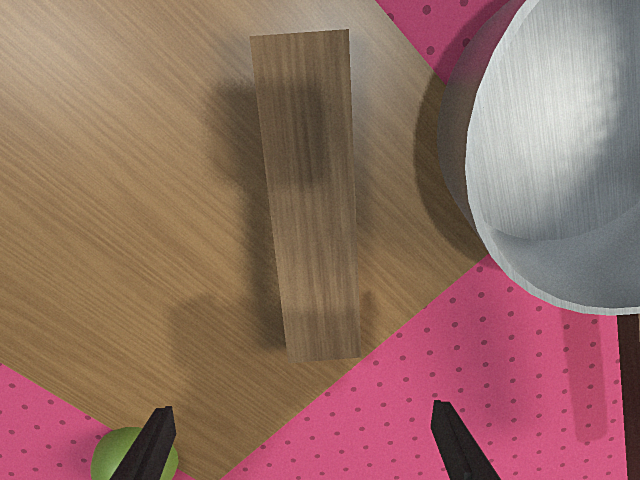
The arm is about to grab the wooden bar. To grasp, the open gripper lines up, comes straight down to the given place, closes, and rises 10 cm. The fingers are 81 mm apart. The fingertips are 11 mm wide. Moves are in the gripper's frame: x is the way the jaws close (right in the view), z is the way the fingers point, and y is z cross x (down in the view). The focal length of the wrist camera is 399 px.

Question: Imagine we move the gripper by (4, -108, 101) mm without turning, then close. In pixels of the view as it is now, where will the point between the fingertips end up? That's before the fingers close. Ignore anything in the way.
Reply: (311, 61)

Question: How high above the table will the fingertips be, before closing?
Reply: 7 mm

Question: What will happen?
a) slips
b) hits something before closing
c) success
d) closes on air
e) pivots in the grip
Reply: c
